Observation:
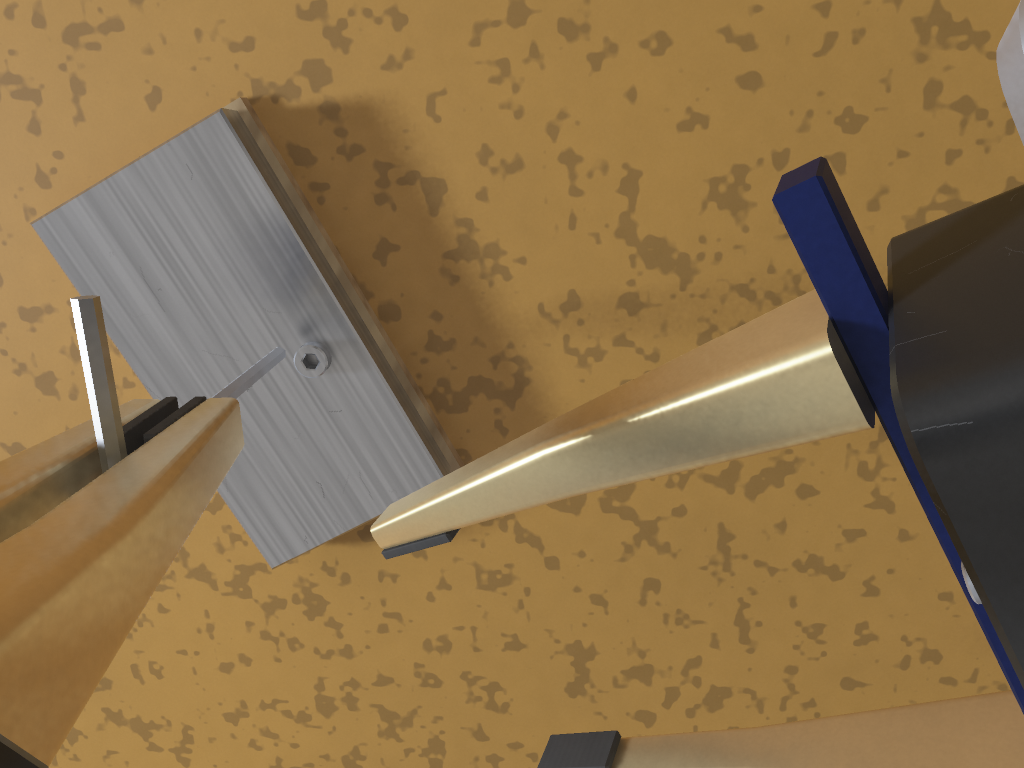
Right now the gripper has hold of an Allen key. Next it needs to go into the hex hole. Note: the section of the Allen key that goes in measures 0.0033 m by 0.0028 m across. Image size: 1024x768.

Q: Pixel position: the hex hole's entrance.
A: [310, 362]
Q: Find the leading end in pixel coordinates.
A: [279, 353]
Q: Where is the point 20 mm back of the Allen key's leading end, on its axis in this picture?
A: [250, 377]
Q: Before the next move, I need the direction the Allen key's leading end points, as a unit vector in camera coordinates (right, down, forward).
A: [0.00, -0.28, 0.96]
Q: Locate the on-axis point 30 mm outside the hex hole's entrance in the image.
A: [271, 400]
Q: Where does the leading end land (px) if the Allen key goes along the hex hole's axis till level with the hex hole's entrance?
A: [288, 345]
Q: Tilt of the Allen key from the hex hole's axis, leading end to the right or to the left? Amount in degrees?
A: 0°
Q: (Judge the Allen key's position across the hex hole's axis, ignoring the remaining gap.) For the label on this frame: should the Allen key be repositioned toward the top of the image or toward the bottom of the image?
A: Bottom
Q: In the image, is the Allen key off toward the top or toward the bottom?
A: Top
